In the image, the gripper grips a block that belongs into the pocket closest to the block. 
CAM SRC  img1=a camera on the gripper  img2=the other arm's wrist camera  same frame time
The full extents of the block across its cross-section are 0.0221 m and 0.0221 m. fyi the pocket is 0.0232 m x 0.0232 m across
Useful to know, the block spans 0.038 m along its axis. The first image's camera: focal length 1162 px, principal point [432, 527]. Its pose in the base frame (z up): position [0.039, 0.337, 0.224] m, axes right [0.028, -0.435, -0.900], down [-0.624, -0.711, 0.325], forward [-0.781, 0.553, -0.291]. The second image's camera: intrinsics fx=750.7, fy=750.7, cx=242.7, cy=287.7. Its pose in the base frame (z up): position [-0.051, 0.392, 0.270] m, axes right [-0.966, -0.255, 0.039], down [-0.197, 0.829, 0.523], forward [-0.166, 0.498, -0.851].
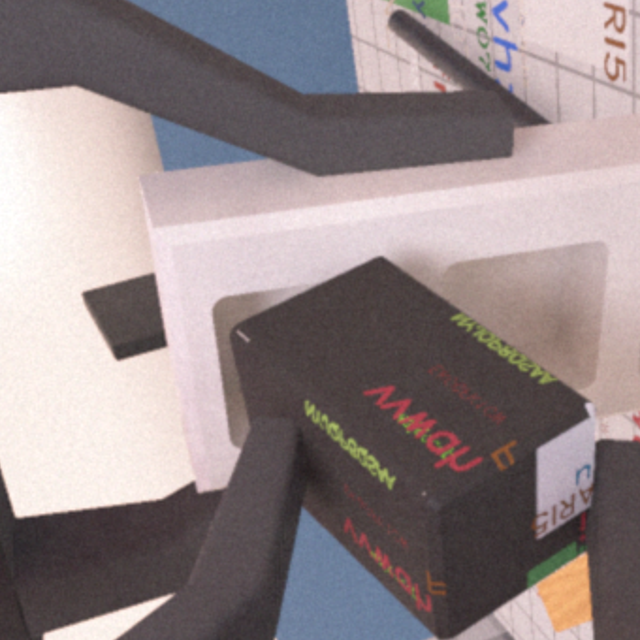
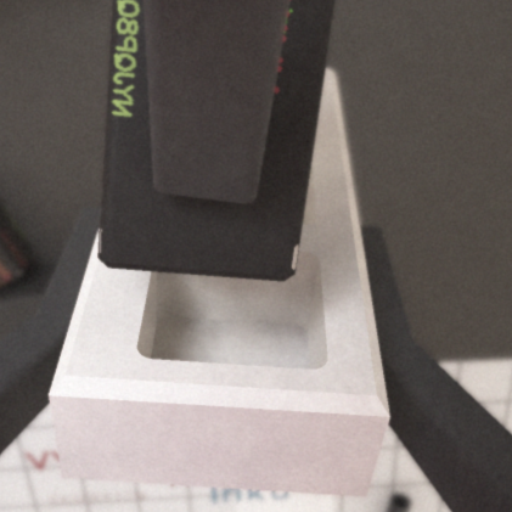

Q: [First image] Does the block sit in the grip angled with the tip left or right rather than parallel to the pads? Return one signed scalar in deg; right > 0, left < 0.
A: -40.4
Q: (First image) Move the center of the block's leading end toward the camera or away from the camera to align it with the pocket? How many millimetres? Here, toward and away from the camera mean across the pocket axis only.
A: 5.5 mm away
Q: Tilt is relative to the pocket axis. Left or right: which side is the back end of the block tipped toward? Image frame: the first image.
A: Right
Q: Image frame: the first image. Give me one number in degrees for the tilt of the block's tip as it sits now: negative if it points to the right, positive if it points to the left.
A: +19.0°
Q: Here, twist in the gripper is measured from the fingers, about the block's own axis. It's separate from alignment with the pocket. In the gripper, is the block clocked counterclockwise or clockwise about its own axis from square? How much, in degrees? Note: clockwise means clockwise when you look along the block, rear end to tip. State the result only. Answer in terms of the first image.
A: 7.6° counterclockwise
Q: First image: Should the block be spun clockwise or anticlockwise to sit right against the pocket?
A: clockwise
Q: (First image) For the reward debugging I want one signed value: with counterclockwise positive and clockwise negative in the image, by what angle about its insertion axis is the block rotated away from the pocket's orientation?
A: 5.9°
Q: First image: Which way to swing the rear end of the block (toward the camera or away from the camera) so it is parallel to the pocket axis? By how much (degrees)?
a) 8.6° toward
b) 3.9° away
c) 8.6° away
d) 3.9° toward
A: a
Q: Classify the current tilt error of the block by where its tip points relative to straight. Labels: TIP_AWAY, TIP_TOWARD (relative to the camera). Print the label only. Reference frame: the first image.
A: TIP_TOWARD
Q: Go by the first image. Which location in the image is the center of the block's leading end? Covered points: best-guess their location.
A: [317, 360]
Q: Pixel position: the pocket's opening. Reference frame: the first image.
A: [309, 364]
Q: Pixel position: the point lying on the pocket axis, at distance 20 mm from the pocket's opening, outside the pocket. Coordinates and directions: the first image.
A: [346, 451]
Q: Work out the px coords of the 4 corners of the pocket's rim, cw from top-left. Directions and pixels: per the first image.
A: [209, 298], [393, 271], [397, 422], [231, 452]
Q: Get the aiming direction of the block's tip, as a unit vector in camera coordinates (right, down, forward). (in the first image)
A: [-0.61, -0.54, 0.58]
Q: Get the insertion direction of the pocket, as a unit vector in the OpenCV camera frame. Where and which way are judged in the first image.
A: [-0.29, -0.62, 0.73]
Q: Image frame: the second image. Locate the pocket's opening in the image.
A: [235, 300]
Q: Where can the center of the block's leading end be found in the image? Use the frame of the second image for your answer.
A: [193, 248]
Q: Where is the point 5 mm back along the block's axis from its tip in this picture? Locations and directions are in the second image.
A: [197, 209]
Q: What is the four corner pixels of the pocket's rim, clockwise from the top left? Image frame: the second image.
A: [157, 241], [319, 252], [328, 370], [134, 357]
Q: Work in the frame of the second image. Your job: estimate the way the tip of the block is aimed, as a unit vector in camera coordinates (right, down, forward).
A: [-0.12, 0.94, 0.33]
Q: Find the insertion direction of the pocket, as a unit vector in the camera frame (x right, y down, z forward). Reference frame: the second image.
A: [-0.06, 0.76, 0.64]
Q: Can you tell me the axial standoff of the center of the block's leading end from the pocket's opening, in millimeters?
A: 8.4
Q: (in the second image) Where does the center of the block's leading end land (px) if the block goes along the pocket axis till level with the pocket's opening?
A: [192, 299]
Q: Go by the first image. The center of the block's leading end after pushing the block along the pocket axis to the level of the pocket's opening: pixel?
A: [303, 327]
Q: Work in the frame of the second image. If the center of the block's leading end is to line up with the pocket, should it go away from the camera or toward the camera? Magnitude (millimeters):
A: 0.3 mm away
